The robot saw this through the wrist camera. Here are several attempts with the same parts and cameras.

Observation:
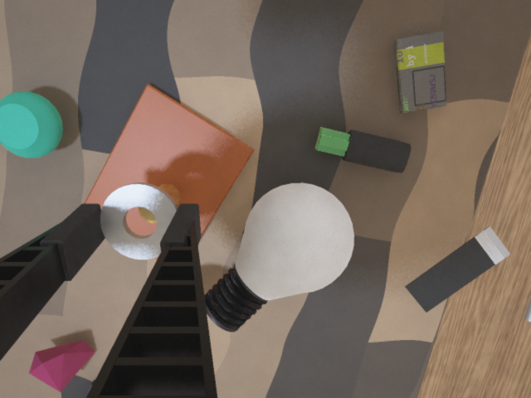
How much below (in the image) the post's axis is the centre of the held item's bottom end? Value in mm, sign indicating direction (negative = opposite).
0.1
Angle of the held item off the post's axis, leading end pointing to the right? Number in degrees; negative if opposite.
0
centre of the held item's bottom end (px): (142, 220)

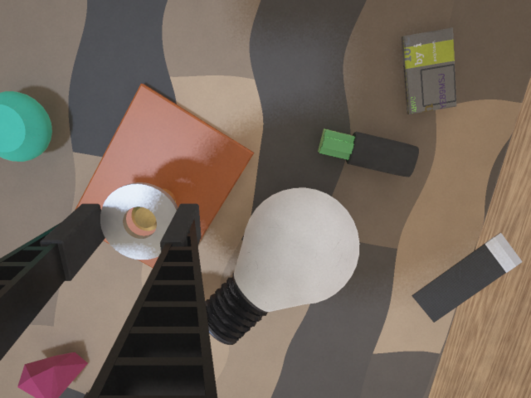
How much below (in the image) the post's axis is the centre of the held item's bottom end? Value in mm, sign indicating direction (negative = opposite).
0.0
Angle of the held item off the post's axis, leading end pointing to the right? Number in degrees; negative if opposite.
0
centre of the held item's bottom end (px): (142, 220)

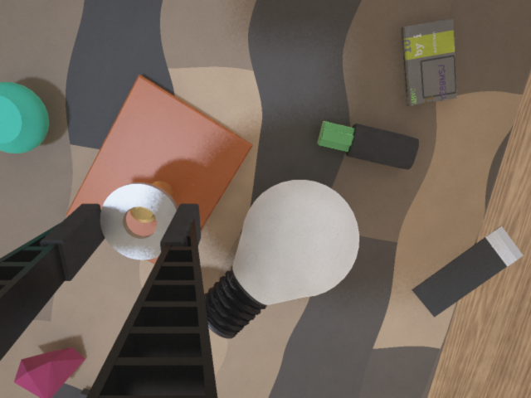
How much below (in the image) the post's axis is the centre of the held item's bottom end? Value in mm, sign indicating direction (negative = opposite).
4.1
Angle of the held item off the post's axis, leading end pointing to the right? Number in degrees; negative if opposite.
0
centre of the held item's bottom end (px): (142, 220)

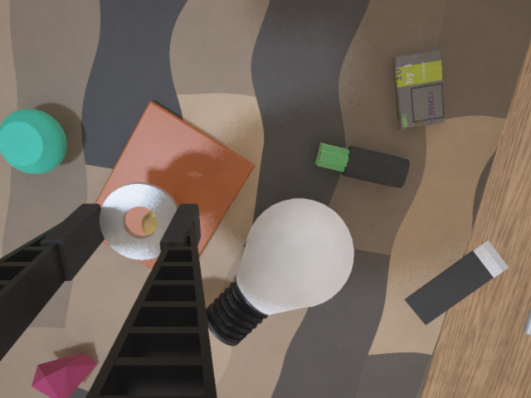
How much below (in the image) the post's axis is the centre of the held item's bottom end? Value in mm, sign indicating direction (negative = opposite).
-7.7
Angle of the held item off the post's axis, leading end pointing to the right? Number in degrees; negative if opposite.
-4
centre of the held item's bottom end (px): (142, 220)

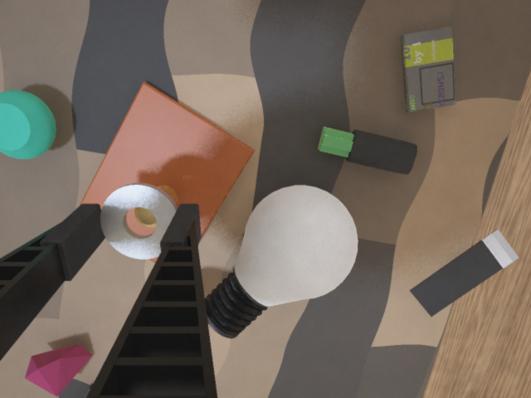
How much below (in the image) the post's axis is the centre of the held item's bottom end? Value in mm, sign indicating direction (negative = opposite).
0.0
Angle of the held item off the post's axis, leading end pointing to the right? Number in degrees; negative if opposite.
0
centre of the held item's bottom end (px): (142, 220)
